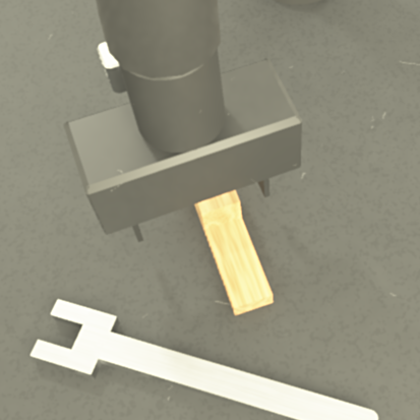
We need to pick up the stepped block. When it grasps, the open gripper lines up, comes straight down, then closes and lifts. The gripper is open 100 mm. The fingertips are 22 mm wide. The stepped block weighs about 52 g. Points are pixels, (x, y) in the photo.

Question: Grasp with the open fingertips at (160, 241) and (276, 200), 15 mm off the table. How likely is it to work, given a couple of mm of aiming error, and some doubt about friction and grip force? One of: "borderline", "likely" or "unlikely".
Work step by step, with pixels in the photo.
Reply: Way in: clear.
The fingers overlap it by 24 mm from their tips.
Width at the pads: 30 mm
Once gripped, the pads press on it head-on.
Weight: about 52 g
Center of mass: (222, 220), 2 mm horizontally from the middle of where it's gripped
The pads can hold that.
Answer: likely
